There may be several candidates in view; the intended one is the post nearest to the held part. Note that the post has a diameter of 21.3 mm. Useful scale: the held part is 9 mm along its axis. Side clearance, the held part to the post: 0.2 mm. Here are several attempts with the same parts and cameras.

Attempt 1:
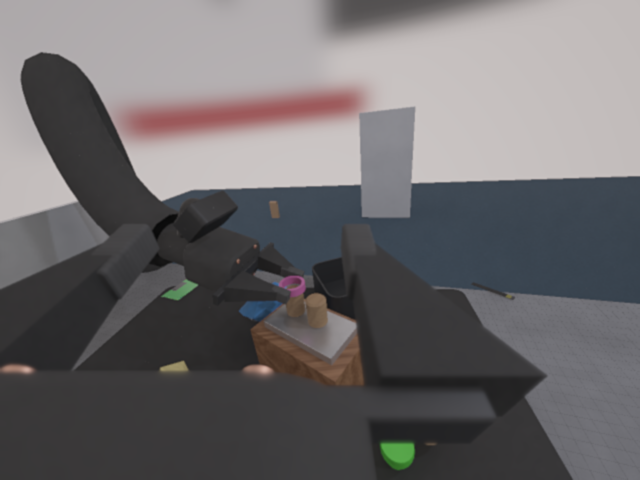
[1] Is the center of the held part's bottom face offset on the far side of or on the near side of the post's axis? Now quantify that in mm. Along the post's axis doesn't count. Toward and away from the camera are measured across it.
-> 0.1 mm to the near side
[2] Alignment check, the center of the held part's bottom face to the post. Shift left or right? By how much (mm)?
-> 0.1 mm left
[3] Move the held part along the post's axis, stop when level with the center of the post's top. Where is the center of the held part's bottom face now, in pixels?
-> [292, 289]

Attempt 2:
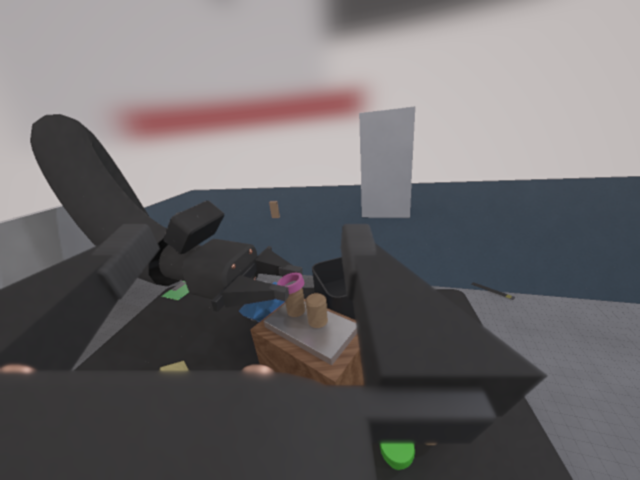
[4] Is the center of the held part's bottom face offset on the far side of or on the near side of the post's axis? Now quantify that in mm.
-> 0.1 mm to the far side
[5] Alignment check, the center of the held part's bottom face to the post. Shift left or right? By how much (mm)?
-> 0.1 mm right
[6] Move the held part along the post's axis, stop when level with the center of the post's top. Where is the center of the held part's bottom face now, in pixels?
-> [292, 289]

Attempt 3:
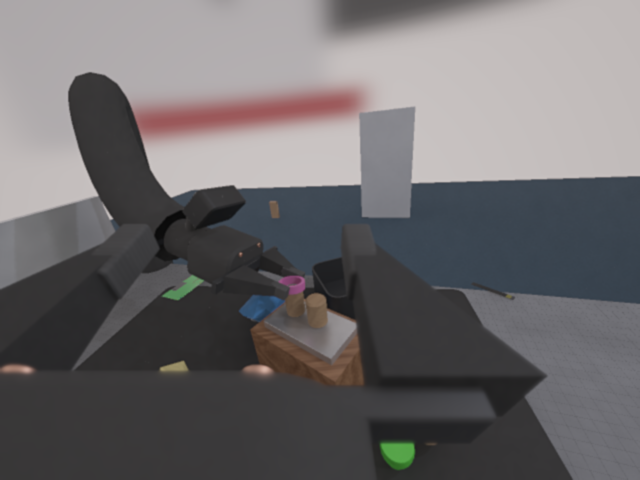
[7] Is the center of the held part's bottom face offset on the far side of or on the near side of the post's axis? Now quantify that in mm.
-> 1.8 mm to the near side
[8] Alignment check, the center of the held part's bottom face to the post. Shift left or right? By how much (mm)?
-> 0.3 mm right
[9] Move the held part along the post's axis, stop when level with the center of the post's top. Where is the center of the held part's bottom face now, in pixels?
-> [292, 290]

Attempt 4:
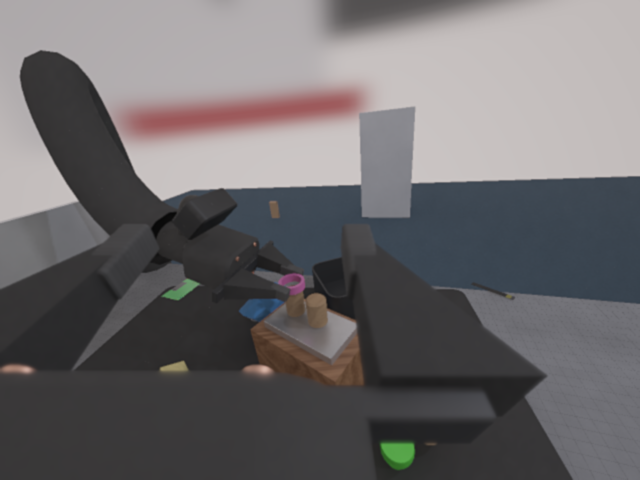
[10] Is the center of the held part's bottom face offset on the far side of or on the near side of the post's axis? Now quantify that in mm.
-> 0.2 mm to the near side
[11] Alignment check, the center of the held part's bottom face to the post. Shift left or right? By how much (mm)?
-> 0.1 mm left
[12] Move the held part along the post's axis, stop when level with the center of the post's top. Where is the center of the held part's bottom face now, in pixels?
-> [292, 289]

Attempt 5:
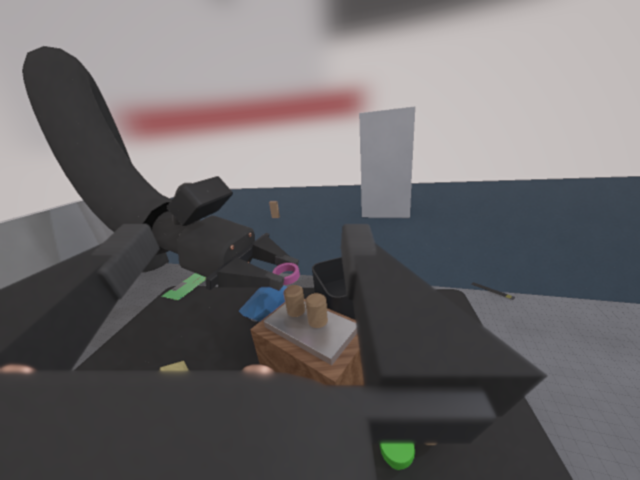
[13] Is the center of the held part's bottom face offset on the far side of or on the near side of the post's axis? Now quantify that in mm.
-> 6.4 mm to the far side
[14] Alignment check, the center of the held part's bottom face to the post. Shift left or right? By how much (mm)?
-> 3.8 mm right
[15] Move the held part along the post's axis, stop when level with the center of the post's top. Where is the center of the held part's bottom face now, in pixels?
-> [288, 286]

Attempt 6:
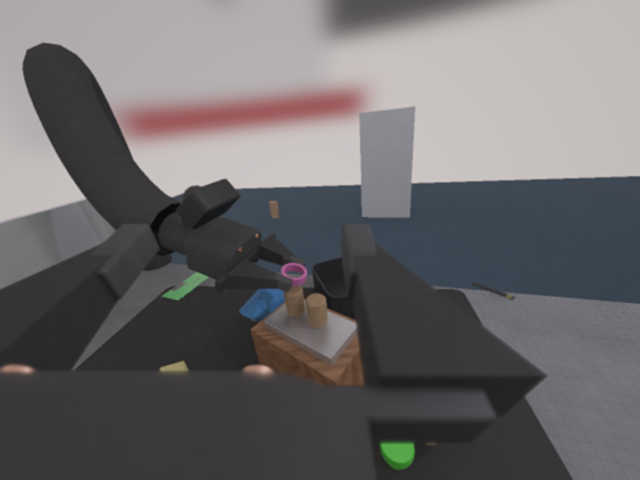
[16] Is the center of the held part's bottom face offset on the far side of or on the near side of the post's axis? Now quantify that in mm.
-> 6.3 mm to the far side
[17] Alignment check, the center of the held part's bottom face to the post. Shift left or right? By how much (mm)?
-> 3.0 mm left
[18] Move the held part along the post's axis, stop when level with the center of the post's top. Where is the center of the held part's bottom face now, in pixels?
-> [294, 285]

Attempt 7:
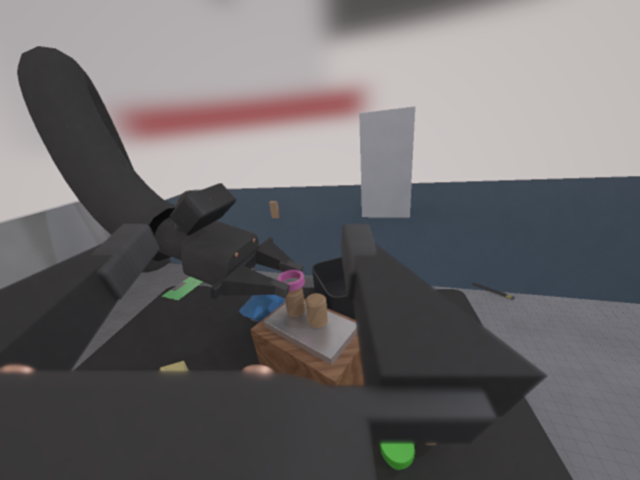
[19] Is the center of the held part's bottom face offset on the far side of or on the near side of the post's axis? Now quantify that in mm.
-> 0.0 mm
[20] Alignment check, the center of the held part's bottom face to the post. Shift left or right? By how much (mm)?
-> 0.0 mm
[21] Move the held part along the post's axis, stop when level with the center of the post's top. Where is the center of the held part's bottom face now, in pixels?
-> [292, 289]

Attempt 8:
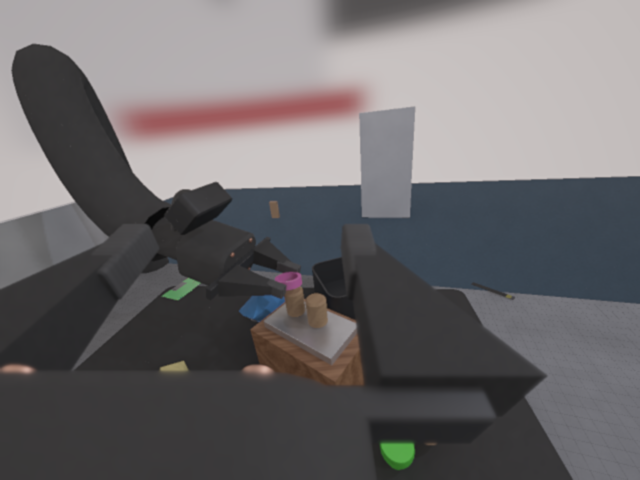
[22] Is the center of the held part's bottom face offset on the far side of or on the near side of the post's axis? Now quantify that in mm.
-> 4.0 mm to the near side
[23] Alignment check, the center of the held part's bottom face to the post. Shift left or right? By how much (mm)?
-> 3.1 mm right
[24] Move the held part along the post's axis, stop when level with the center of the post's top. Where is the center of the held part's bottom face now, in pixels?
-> [290, 292]
